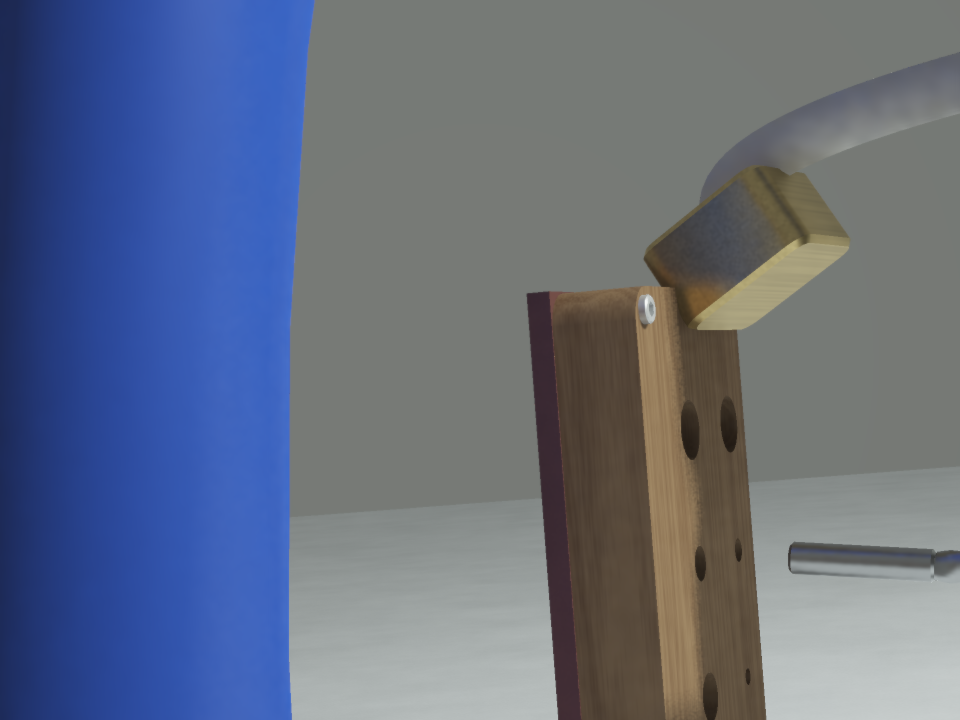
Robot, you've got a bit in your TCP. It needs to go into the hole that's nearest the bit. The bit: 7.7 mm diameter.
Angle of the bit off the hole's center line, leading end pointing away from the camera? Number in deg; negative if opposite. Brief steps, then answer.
Leading end at (790, 557)
30 mm back along its center line: (918, 564)
If it were straight, that would be at (916, 553)
The difference has a component of 2.0 px farther from the camera
At about 0.91 px/mm, that's 2.0 / 0.91 = 2.2 mm
Its tail end leans asin(2.2 / 30) = 4° that way, so its leading end points closer to the camera
=> -4

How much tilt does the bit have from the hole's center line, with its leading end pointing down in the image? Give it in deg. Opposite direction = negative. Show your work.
Leading end at (790, 557)
30 mm back along its center line: (918, 564)
If it were straight, that would be at (916, 553)
The difference has a component of 11.8 px down in the image
At about 4.32 px/mm, that's 11.8 / 4.32 = 2.7 mm
Its tail end leans asin(2.7 / 30) = 5° that way, so its leading end points up in the image
=> -5

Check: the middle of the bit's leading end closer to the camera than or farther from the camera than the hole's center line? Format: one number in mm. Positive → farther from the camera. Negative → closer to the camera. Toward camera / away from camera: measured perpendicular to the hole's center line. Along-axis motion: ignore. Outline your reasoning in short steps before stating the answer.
Leading end at (790, 557), hole at (700, 563)
Gap along the axis ≈ 20.4 mm
Pushed straight in, it lands at (708, 560)
Its miss has a component of 8.1 px farther from the camera
Scale that way ≈ 1.27 px/mm
Offset = 8.1 / 1.27 = 6.4 mm
=> +6.4

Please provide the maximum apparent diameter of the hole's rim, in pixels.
36

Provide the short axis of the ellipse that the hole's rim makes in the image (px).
11

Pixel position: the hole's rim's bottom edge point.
(701, 581)

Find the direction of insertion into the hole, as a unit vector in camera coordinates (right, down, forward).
[-0.91, 0.07, 0.40]

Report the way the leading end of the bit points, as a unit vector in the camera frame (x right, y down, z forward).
[-0.94, -0.02, 0.34]

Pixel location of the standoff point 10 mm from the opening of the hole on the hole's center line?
(740, 562)

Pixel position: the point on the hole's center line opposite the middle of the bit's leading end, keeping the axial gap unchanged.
(783, 560)

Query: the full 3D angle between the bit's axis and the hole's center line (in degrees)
7
